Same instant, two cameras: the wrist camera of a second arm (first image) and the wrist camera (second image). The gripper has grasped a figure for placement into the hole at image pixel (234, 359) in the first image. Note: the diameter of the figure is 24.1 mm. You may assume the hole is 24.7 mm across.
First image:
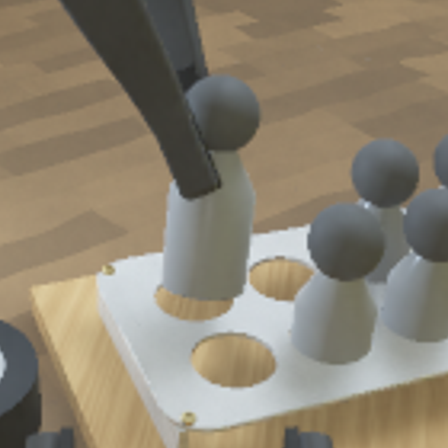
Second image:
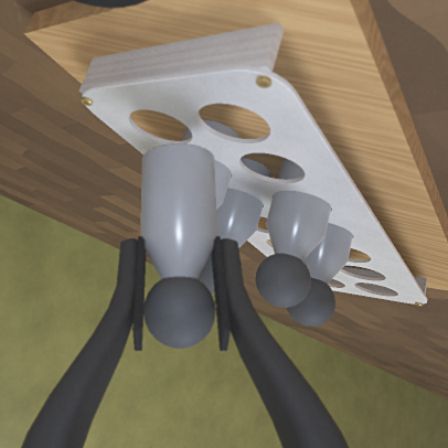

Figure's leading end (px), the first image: [202, 287]
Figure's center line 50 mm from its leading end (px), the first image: [220, 113]
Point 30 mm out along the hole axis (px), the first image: [241, 272]
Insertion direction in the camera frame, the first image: [-0.01, 0.77, 0.64]
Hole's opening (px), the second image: [160, 128]
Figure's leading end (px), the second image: [178, 158]
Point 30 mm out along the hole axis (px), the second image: [134, 202]
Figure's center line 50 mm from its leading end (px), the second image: [179, 312]
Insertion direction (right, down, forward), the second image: [0.30, -0.90, 0.30]
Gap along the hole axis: 14.6 mm
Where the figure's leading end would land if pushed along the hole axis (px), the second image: [190, 120]
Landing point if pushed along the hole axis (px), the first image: [200, 327]

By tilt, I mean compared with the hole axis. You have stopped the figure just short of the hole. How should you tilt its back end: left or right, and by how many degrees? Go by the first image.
Left, 2°

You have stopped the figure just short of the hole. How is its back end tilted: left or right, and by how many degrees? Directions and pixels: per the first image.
Right, 2°

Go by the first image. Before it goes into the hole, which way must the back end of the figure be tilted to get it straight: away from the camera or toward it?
The back end must be tilted 17° toward the camera.

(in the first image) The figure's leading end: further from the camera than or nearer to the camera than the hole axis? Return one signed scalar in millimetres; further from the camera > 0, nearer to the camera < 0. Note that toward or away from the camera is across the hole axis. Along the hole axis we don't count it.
13.3

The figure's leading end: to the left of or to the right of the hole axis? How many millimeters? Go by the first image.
Left, 10.3 mm

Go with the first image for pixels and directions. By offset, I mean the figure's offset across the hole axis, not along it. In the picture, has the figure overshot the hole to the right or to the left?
It has overshot to the left.

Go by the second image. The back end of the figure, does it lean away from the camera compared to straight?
No

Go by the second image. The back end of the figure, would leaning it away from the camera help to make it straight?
Yes
